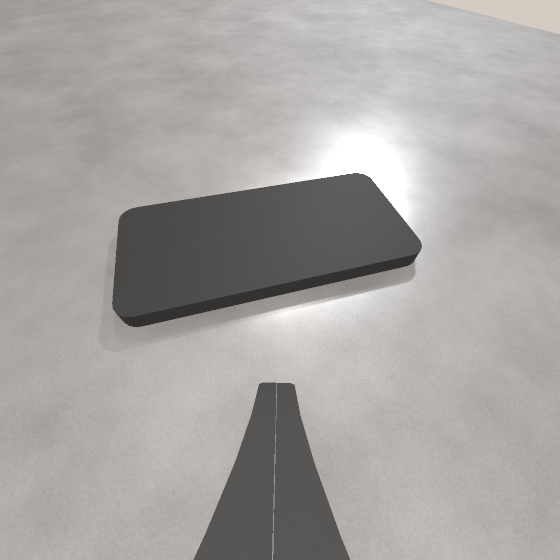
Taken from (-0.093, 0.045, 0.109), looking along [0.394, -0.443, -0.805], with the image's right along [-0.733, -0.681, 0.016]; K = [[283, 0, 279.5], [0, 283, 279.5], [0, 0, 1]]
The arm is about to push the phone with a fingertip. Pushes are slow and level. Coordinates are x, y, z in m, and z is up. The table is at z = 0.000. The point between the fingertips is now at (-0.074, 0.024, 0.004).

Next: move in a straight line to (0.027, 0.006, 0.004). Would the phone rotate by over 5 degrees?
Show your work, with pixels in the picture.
The push goes from (276, 387) to (159, 226).
In the picture, it goes mostly up.
The center of mass is at (266, 235).
The push's line passes left of the center of mass.
Pushing up, left of the center of mass, turns it clockwise.
Answer: Yes.

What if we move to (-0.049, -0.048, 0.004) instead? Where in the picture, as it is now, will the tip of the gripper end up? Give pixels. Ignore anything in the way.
(337, 245)
